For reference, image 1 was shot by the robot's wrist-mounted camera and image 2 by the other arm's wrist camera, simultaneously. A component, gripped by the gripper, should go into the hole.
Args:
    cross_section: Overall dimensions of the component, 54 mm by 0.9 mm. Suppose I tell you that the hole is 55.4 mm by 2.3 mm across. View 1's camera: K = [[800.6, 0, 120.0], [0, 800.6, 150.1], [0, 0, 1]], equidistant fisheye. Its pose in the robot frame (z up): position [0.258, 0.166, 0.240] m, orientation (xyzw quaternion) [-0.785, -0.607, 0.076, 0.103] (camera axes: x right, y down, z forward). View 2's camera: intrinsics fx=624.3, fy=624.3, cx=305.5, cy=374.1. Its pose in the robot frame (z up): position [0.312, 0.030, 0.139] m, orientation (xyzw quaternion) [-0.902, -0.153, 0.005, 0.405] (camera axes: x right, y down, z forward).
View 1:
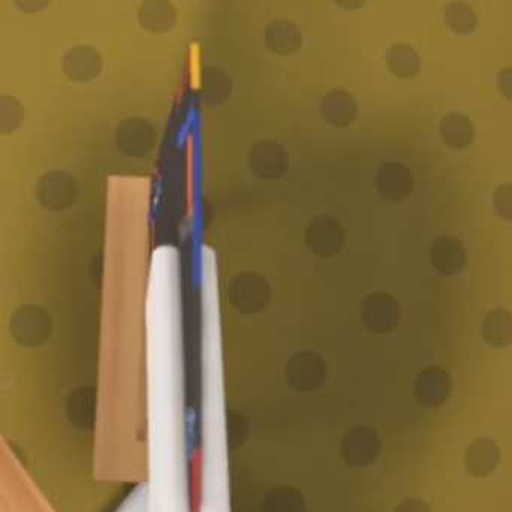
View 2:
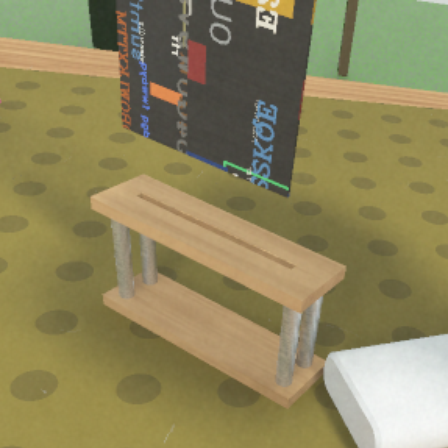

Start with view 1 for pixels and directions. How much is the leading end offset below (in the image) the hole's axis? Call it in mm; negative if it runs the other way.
-3.8

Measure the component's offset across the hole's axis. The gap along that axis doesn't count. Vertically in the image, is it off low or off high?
High

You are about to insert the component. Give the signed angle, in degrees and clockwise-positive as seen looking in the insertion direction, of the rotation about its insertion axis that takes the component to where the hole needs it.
+2°

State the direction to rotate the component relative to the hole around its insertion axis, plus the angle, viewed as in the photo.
clockwise, 2°

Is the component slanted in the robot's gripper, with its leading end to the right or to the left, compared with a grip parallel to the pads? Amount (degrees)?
0°

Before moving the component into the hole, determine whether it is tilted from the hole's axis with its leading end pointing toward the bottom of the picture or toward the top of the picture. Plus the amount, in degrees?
Up, 1°
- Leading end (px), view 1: (151, 304)
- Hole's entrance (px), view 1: (147, 325)
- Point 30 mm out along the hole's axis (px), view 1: (153, 319)
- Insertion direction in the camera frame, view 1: [-0.01, 0.25, 0.97]
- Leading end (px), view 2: (201, 160)
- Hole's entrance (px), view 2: (212, 228)
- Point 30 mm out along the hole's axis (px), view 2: (214, 120)
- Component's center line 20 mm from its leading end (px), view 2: (204, 80)
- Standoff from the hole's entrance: 18.4 mm
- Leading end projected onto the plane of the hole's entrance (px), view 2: (201, 223)
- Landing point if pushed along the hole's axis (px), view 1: (147, 309)

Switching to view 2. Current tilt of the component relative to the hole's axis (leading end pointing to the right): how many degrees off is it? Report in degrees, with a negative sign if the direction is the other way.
-2

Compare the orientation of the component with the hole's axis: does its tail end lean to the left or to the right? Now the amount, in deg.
Right, 2°
